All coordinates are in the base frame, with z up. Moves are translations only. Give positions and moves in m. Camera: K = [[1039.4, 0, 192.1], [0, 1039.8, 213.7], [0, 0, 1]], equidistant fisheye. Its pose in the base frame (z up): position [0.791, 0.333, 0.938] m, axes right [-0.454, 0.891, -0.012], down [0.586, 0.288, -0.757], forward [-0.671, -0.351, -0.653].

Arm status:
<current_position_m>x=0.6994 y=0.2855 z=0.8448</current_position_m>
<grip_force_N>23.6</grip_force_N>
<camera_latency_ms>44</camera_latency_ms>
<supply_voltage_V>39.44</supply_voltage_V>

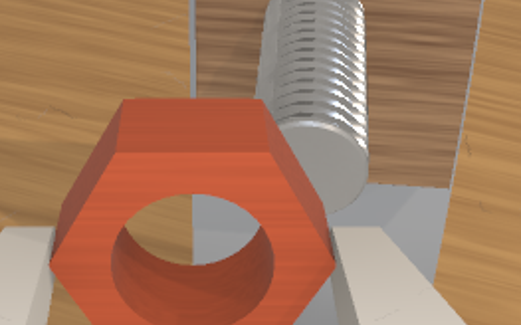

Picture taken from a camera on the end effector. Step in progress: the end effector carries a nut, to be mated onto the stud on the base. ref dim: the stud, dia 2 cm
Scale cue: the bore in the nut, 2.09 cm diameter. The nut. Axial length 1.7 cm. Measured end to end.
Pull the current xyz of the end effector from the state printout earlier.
x=0.6994 y=0.2855 z=0.8448
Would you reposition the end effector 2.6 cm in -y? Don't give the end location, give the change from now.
x=0.0000 y=-0.0260 z=0.0000
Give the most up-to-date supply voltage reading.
39.44 V
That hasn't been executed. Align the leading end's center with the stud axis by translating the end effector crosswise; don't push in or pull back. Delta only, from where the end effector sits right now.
x=-0.0055 y=0.0151 z=-0.0070
